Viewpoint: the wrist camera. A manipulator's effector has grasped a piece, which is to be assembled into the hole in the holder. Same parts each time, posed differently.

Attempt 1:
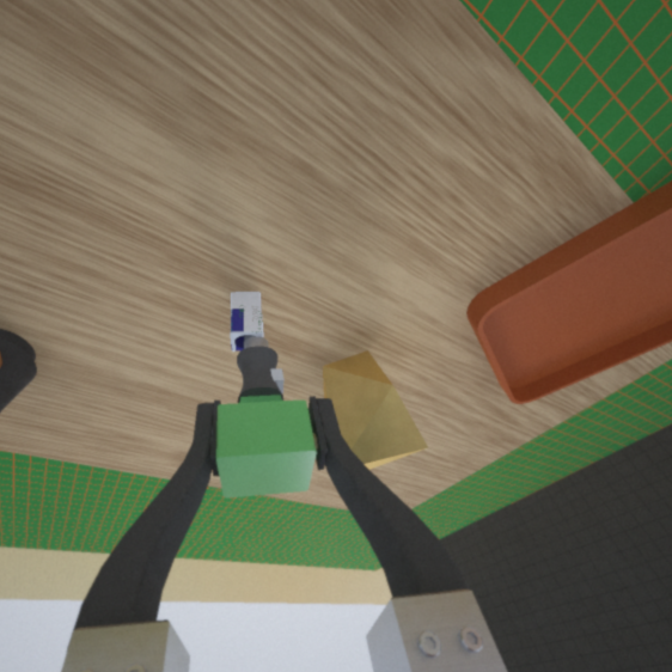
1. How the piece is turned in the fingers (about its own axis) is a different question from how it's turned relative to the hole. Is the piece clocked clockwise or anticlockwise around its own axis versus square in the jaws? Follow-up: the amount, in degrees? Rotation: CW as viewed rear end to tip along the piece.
0 degrees
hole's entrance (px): [247, 342]
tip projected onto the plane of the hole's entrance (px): [256, 341]
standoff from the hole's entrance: 0.3 mm

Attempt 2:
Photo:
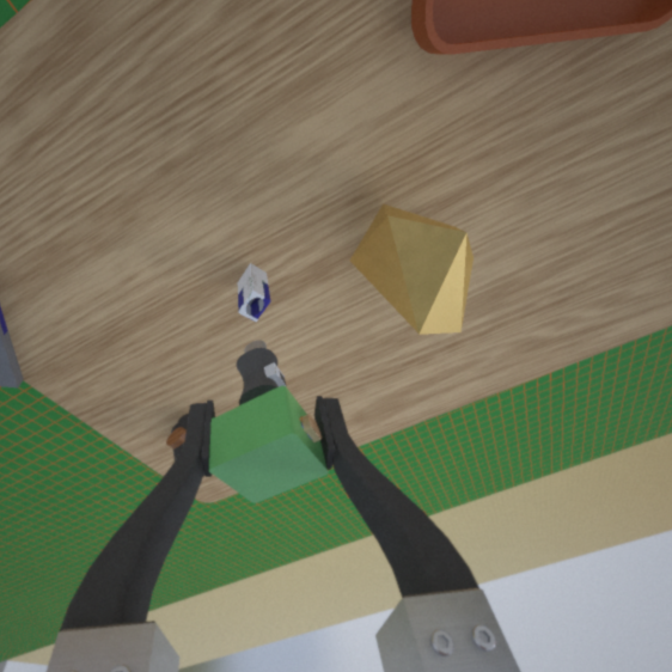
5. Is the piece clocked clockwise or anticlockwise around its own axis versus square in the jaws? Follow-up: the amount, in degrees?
anticlockwise, 30 degrees
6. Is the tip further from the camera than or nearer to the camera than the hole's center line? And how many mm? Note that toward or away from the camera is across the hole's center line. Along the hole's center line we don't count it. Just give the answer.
further, 3.3 mm
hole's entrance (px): [254, 307]
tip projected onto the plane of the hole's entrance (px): [252, 313]
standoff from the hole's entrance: 27.6 mm
